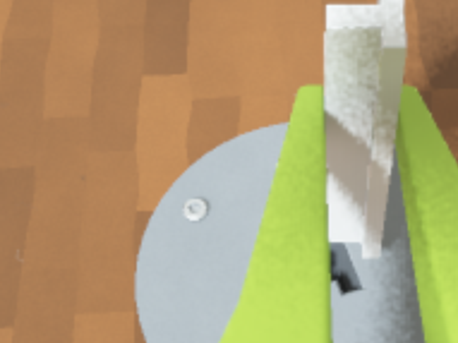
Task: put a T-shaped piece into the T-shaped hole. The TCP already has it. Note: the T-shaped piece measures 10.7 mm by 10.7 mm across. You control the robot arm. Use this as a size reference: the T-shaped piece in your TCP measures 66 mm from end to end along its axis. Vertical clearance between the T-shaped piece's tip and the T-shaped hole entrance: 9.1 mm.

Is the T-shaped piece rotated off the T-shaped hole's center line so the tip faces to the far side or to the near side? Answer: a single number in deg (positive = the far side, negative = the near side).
2.6

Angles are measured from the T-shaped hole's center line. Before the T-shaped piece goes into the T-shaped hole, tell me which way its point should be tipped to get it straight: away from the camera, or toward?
Toward

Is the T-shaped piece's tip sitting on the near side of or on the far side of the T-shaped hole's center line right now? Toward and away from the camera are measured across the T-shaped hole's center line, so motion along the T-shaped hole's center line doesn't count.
far side

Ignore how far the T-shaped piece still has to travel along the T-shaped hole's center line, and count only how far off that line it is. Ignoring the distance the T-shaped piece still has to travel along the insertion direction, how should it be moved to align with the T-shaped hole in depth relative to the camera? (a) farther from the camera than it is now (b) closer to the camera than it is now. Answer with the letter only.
b

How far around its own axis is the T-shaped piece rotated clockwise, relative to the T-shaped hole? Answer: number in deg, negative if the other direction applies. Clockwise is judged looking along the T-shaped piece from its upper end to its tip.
19.2

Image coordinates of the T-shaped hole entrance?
(324, 269)

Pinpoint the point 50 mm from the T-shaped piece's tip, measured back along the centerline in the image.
(360, 83)

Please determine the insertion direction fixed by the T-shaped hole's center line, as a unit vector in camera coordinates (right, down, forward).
[-0.01, 0.62, 0.78]

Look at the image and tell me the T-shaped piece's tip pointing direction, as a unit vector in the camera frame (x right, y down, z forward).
[0.00, 0.58, 0.81]

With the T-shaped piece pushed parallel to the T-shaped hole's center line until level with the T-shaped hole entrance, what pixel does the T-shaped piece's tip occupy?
(348, 255)
